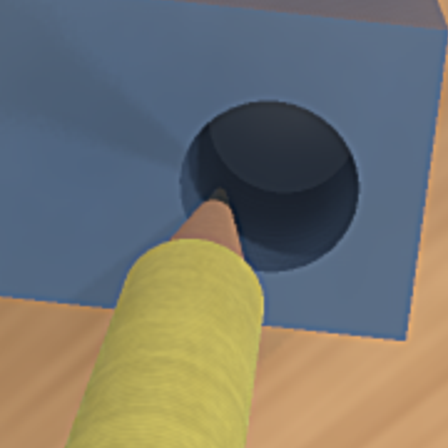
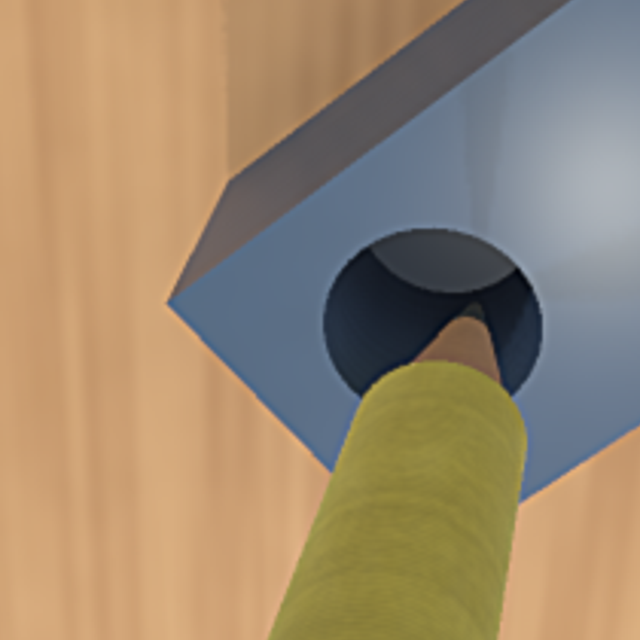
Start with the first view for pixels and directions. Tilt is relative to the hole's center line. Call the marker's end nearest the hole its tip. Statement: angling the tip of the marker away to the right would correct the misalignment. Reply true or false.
true

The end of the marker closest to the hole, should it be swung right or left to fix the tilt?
It should be swung right.

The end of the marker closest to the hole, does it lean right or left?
It leans left.

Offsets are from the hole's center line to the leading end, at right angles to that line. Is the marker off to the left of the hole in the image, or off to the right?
It's off to the left.

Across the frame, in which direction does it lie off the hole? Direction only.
left

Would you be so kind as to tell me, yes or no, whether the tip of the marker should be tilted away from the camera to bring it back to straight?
Yes

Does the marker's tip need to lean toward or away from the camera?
It needs to lean away from the camera.
